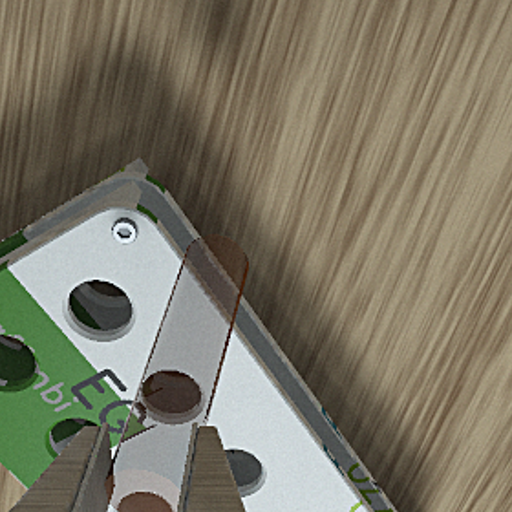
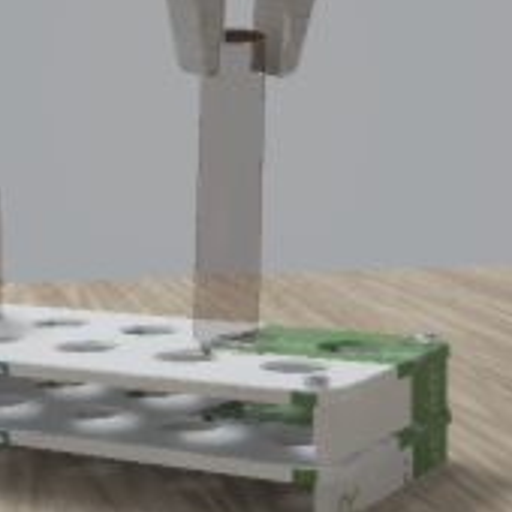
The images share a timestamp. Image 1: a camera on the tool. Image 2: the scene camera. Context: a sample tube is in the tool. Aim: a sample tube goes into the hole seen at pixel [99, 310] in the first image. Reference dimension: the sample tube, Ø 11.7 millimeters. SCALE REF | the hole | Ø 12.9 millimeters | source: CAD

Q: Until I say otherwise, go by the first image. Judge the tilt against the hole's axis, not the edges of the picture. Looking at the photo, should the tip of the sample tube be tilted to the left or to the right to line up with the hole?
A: To the left.

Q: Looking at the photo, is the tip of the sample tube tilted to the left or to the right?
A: To the right.

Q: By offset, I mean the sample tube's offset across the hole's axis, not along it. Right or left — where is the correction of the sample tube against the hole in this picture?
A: Left

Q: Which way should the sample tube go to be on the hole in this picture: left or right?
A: left

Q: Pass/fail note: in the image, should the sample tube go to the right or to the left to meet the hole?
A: To the left

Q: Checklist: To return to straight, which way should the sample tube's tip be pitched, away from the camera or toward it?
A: The tip should be pitched 11° away from the camera.

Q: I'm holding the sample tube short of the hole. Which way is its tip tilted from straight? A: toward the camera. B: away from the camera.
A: A

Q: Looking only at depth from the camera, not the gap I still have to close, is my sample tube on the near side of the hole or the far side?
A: It's on the near side.

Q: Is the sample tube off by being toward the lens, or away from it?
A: Toward the lens, 23 mm.
